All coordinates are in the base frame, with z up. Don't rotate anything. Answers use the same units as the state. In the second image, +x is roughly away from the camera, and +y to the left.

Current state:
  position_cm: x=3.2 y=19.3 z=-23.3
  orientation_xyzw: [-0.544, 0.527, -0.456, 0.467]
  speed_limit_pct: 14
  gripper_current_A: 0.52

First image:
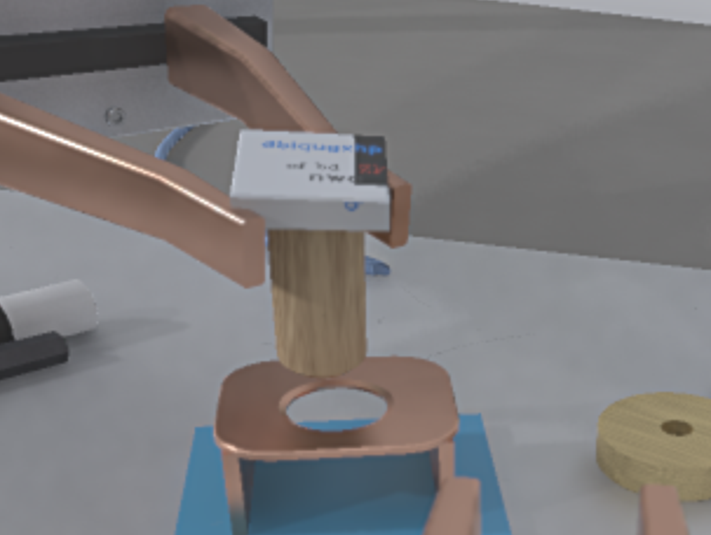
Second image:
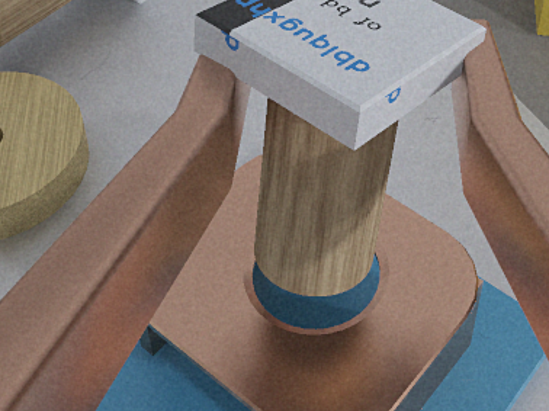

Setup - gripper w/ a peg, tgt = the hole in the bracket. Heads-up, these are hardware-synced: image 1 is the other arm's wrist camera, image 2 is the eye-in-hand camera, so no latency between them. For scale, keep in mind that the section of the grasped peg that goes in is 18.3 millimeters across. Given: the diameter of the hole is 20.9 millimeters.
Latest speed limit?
14%
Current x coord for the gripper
3.2
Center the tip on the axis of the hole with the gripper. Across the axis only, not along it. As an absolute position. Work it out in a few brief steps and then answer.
Now at x=3.2 y=19.3 z=-23.3
Move by x=0.4 y=0.0 z=0.0
x: 3.2 + 0.4 = 3.6
y: 19.3 + 0.0 = 19.3
z: -23.3 + 0.0 = -23.3
Answer: x=3.6 y=19.3 z=-23.3
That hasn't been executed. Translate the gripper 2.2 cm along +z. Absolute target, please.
x=3.2 y=19.3 z=-21.1
